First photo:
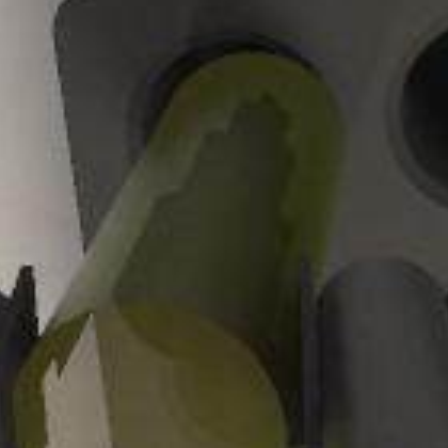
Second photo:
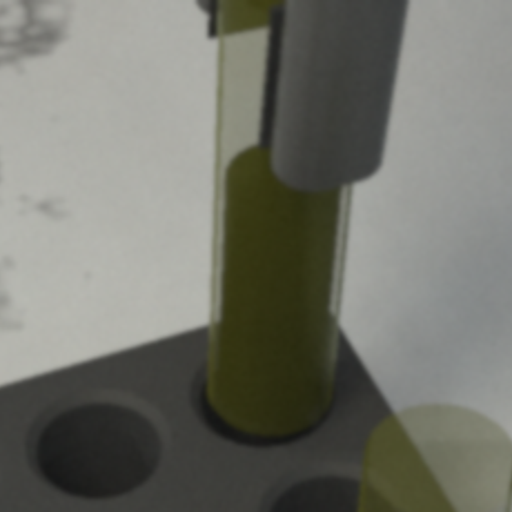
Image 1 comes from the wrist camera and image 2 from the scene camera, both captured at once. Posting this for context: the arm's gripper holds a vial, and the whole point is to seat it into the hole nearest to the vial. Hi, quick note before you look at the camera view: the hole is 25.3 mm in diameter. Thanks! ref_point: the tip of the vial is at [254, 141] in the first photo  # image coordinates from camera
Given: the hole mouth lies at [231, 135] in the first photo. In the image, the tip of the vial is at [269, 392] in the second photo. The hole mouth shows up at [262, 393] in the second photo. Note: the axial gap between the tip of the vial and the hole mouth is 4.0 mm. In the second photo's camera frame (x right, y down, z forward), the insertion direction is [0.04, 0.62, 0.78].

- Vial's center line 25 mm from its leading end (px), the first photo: [235, 194]
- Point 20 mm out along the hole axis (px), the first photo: [213, 179]
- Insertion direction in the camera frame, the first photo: [0.17, -0.34, 0.92]
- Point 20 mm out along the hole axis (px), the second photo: [264, 323]
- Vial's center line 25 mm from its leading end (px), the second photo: [275, 302]
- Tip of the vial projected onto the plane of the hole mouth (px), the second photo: [269, 405]
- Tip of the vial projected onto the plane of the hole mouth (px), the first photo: [257, 133]
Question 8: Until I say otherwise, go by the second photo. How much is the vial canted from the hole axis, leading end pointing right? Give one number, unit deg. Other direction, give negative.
-1
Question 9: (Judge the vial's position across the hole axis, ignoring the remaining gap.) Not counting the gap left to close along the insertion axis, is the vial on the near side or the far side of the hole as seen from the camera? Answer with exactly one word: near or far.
near
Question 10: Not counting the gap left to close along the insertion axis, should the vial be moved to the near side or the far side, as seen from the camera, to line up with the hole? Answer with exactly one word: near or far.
far
